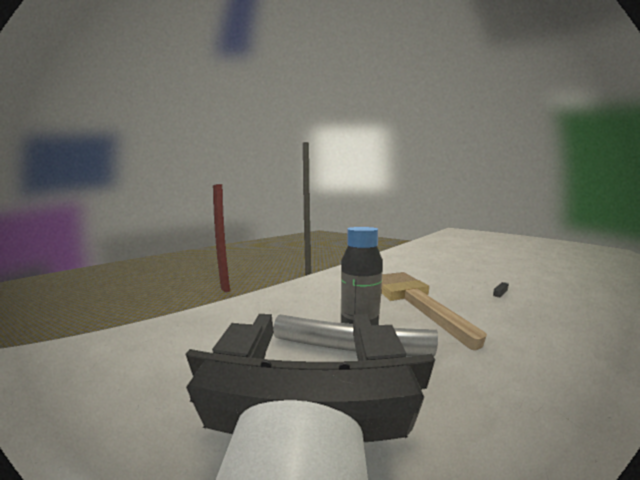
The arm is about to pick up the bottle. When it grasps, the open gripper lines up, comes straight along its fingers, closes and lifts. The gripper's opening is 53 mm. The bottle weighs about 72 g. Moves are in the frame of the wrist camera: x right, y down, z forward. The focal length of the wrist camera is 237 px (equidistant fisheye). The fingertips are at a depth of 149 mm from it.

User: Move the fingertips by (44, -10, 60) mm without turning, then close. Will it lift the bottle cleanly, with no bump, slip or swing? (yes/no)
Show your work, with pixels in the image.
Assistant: Open fingertips: (334, 290) and (391, 288)
Their height above the table: 43 mm
Way in: clear.
The fingers overlap it by 7 mm from their tips.
They meet a corner or a slope.
That's too steep for friction to hold.
Answer: no

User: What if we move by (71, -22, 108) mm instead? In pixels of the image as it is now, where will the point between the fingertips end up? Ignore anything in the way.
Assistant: (379, 270)

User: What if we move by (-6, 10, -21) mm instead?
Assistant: (301, 352)

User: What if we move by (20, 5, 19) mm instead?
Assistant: (340, 321)

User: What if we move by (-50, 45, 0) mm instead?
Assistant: (246, 376)

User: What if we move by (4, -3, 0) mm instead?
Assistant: (319, 320)

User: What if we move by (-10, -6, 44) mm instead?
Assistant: (301, 299)

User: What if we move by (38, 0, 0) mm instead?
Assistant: (369, 322)

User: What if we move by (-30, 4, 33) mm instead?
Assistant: (276, 313)
